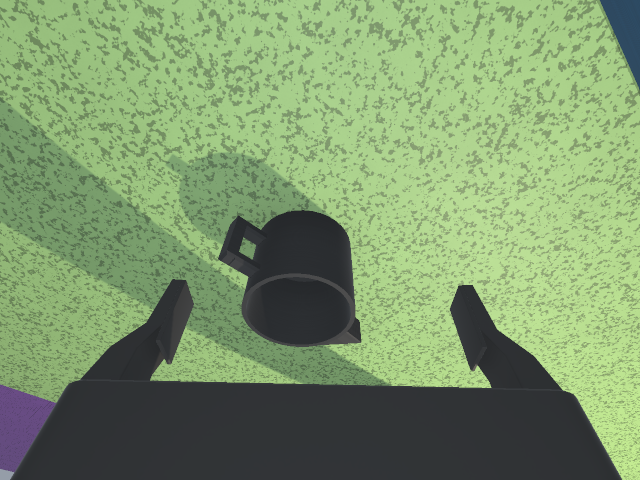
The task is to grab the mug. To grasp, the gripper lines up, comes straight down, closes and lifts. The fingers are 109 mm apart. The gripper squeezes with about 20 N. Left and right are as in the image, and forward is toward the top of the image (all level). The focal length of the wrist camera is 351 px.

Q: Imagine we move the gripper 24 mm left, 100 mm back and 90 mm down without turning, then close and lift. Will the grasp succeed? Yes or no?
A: Yes

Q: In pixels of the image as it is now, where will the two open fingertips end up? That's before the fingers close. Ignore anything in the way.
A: (224, 292) and (361, 294)

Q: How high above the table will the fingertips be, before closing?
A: 56 mm

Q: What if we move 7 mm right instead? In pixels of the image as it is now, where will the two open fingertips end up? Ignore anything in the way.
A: (206, 292) and (469, 297)

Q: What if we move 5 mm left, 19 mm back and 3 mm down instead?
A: (191, 314) and (429, 319)

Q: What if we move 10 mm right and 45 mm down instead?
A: (235, 227) and (448, 231)

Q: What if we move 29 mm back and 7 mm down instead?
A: (208, 320) and (435, 325)

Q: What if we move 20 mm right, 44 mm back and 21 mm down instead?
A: (259, 318) and (460, 322)

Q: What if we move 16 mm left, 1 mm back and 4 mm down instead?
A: (157, 285) and (412, 290)

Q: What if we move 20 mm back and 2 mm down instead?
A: (202, 318) and (441, 323)

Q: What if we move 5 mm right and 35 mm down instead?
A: (222, 239) and (444, 243)
